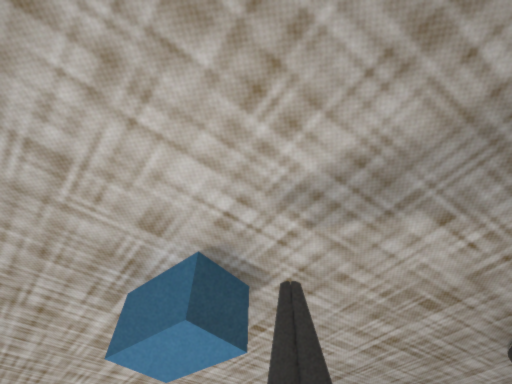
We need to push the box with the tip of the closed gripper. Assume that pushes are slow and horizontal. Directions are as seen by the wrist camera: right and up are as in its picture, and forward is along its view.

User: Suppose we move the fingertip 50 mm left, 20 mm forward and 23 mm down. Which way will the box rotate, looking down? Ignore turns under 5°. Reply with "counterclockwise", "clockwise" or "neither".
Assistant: counterclockwise
